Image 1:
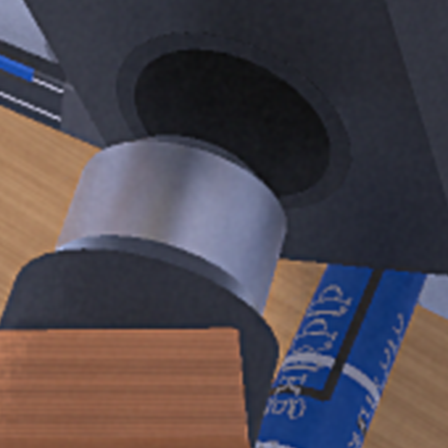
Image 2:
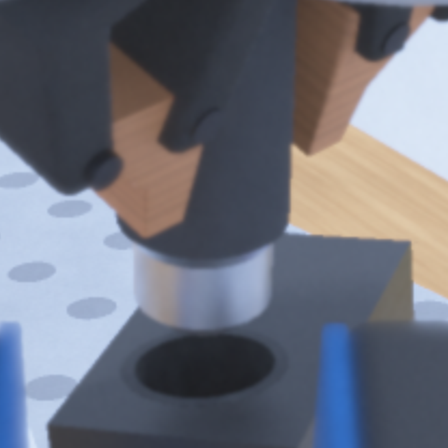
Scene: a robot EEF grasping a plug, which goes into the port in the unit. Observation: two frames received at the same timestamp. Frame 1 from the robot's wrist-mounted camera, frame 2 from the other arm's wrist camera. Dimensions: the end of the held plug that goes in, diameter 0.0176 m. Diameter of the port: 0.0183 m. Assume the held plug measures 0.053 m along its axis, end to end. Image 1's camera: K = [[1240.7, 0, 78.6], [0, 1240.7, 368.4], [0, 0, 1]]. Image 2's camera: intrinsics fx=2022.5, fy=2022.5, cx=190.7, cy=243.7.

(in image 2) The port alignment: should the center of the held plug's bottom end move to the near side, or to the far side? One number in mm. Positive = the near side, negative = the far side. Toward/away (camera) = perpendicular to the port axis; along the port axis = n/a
1.3
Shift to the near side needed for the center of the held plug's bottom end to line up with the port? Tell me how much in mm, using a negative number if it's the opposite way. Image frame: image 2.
1.3
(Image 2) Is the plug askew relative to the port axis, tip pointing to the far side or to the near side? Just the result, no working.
far side
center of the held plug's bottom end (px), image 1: (190, 181)
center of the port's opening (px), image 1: (230, 127)
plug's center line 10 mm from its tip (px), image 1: (158, 282)
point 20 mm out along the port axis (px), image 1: (136, 310)
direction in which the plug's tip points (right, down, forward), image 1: [0.29, -0.87, 0.39]
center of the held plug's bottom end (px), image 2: (202, 309)
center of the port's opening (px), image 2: (204, 365)
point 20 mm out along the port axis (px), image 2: (192, 223)
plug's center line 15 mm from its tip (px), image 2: (202, 207)
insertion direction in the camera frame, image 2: [0.08, 0.91, 0.40]
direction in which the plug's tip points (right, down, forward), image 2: [0.00, 0.86, 0.51]
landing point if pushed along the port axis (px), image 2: (206, 360)
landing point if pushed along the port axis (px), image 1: (223, 116)
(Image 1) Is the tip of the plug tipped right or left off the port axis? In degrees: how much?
left, 8°
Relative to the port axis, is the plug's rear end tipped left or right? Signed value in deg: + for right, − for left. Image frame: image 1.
8
